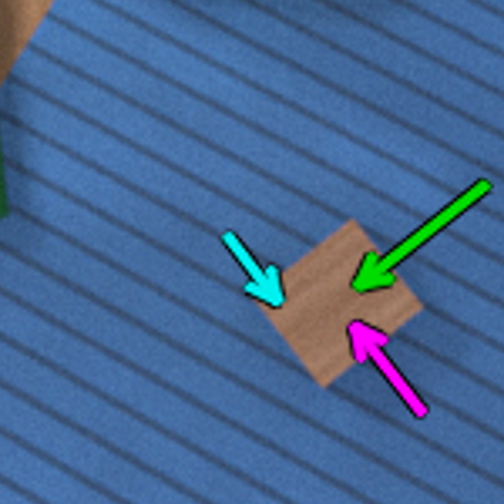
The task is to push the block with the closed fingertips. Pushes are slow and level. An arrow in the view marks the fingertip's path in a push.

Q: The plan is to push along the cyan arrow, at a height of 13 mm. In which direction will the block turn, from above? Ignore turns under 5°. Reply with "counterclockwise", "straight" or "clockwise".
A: counterclockwise

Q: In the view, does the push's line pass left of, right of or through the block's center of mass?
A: Left of it

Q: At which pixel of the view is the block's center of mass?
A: (337, 304)

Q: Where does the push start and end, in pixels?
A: From (228, 237) to (276, 299)
